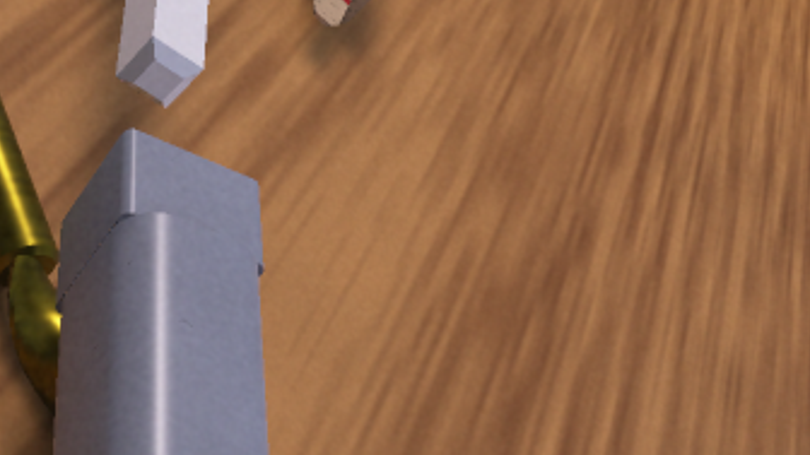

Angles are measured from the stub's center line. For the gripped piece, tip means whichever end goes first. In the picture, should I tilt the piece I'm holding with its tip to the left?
No

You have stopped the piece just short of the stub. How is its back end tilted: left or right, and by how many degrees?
Right, 3.4°

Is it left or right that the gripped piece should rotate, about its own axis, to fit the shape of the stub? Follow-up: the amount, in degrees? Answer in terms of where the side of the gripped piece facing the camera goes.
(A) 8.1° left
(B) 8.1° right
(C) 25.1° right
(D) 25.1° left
B

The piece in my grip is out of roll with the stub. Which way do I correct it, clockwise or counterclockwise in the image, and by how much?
Clockwise, by 8.1°.

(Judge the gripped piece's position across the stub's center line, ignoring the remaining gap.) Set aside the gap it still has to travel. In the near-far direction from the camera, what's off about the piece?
It's too near the camera.

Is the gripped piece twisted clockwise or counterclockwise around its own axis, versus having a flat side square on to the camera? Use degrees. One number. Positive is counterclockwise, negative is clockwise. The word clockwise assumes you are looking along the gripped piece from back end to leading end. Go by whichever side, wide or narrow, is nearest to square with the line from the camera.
-28.6
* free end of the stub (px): (158, 81)
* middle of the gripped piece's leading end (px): (158, 203)

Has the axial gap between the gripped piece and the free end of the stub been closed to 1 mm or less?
no
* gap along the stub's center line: 19 mm
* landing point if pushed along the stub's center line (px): (170, 68)
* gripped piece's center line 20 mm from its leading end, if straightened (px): (143, 375)
